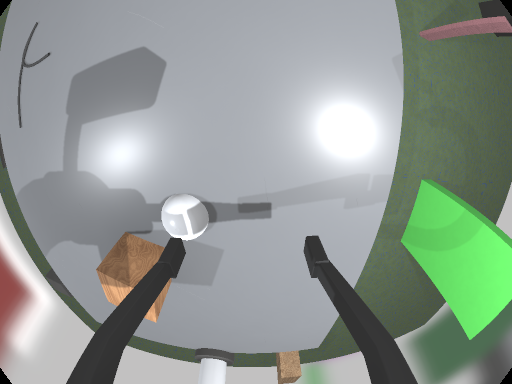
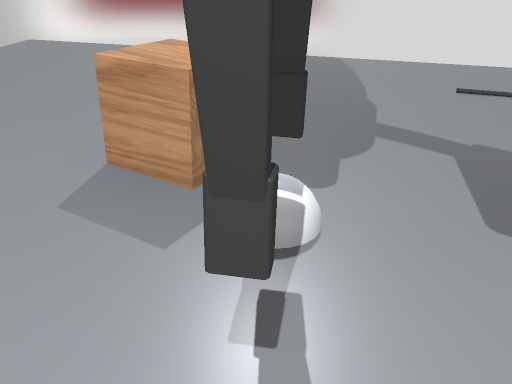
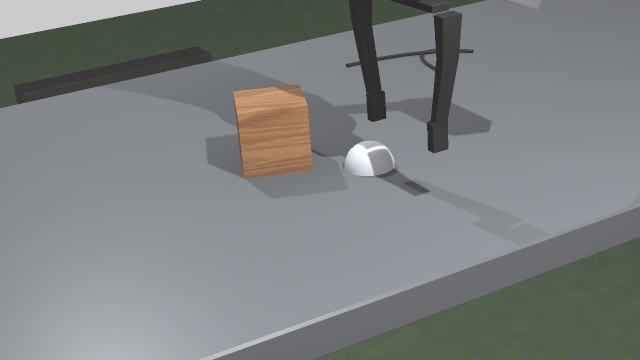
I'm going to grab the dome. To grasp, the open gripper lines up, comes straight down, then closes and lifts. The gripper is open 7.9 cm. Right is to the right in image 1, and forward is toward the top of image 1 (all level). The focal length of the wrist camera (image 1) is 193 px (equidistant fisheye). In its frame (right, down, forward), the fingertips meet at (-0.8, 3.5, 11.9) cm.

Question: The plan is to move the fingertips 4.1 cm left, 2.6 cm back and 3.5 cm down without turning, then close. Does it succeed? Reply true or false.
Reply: false

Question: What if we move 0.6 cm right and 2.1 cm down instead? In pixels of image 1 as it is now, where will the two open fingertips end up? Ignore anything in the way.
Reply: (199, 227) and (305, 225)

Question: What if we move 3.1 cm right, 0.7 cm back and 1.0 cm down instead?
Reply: (232, 245) and (340, 239)
